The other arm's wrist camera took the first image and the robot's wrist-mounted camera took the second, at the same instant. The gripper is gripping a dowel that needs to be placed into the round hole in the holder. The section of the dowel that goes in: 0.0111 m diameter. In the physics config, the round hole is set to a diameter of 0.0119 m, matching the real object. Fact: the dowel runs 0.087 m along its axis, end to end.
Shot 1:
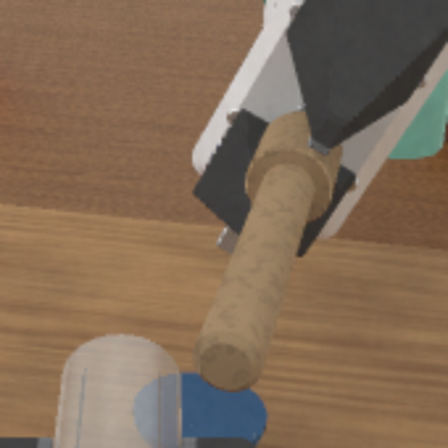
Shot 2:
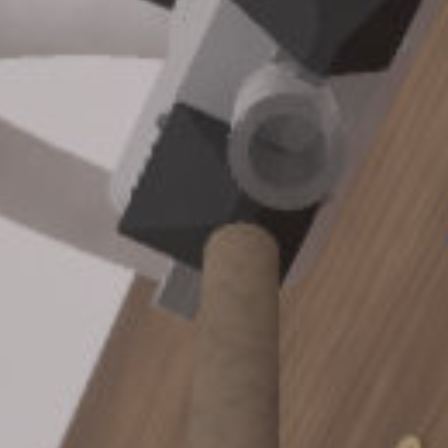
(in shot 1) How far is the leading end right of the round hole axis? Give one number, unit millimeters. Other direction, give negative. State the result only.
15.9
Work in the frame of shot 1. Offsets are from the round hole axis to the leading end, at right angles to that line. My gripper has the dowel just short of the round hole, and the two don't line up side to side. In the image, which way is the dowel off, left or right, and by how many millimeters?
Right, 15.9 mm
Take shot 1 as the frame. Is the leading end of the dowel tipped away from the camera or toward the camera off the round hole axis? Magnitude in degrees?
toward, 7.0 degrees
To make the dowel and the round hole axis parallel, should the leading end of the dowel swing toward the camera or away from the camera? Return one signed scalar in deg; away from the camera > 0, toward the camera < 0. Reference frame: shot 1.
7.0
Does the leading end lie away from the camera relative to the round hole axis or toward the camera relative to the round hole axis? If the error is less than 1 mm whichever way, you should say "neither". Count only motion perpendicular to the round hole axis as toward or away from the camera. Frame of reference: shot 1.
neither
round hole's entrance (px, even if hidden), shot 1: (121, 380)
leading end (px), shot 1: (225, 366)
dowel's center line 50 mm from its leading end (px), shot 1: (276, 220)
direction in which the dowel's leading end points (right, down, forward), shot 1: [-0.26, 0.35, -0.90]
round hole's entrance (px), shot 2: (287, 151)
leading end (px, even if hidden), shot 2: (242, 249)
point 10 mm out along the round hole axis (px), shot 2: (288, 165)
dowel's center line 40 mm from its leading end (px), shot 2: (234, 422)
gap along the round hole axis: 3.1 mm
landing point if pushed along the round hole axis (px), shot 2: (242, 244)
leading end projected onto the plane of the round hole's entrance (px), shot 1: (226, 381)
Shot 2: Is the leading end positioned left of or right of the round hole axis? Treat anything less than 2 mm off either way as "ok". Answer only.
left
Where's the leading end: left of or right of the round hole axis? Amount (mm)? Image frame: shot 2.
left, 6.8 mm
